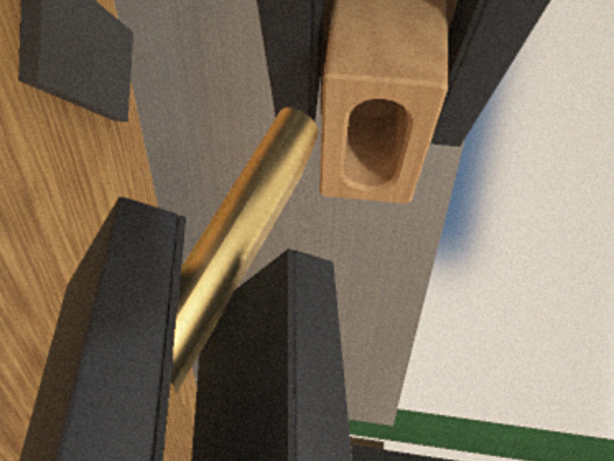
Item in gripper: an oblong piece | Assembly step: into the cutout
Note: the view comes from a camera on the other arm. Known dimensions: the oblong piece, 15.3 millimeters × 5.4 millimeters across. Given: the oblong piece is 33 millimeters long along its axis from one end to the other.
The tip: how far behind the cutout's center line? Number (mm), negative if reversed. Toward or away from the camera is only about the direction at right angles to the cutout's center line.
-1.9
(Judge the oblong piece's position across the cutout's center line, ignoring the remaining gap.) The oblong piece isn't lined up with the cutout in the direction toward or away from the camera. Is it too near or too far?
Too near
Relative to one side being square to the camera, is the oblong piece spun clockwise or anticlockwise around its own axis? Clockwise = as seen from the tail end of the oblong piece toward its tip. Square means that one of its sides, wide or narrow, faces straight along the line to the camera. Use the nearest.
anticlockwise
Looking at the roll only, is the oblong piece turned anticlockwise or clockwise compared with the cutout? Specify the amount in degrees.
14 degrees clockwise
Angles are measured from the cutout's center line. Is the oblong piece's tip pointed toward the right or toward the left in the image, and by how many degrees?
Toward the right, 19°
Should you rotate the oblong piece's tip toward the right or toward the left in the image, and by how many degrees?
Toward the left, 19°
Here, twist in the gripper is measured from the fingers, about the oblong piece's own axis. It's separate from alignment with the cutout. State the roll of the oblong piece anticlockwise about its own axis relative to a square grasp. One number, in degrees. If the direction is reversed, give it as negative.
23
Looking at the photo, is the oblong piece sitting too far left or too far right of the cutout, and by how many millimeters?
Too far left, 10.9 mm
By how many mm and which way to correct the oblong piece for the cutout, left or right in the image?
10.9 mm right
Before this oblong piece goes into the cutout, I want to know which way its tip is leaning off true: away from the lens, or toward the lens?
Toward the lens
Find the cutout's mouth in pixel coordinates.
[373, 150]
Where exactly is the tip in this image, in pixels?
[290, 147]
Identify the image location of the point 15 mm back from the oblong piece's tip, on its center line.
[234, 240]
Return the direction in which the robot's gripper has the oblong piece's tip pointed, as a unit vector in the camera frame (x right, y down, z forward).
[0.43, -0.83, 0.35]
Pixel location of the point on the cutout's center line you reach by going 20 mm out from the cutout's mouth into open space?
[363, 285]
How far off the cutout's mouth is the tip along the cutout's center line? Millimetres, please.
2.6 mm
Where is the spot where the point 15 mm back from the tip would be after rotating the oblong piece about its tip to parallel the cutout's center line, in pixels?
[274, 249]
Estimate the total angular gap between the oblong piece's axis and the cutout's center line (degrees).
19
